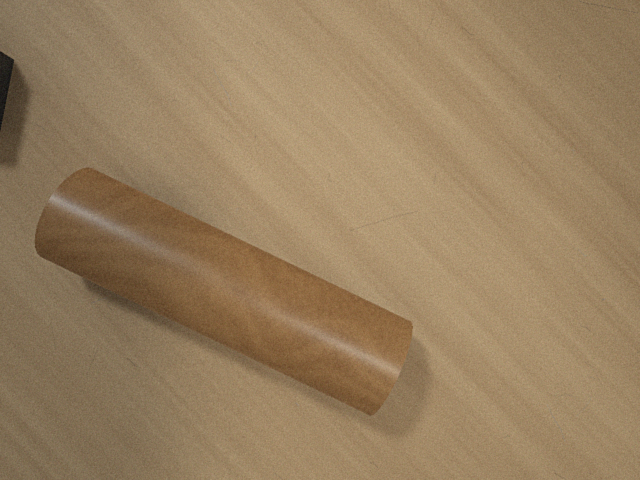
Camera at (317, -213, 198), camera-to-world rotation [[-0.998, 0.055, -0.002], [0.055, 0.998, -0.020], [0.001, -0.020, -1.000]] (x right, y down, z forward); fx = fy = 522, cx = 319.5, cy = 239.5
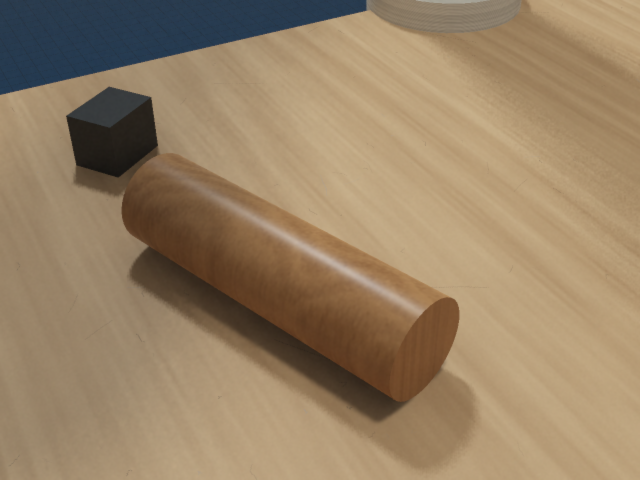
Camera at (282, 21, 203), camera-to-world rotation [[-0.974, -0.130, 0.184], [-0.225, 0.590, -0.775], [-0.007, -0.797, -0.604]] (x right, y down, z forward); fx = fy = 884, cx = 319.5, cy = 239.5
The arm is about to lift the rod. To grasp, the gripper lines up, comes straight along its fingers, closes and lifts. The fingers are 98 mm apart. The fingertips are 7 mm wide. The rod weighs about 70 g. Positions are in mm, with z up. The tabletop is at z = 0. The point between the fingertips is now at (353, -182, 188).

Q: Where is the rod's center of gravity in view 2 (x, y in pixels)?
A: (277, 265)
